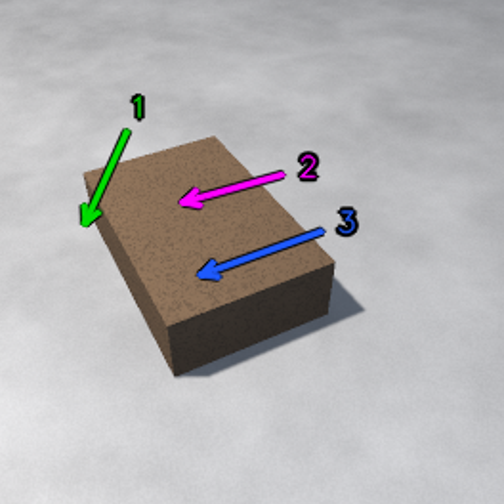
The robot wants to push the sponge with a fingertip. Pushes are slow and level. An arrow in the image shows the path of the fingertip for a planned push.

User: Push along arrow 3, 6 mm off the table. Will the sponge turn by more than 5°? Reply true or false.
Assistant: true

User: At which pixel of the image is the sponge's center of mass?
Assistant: (197, 239)

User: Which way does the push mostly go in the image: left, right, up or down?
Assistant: left
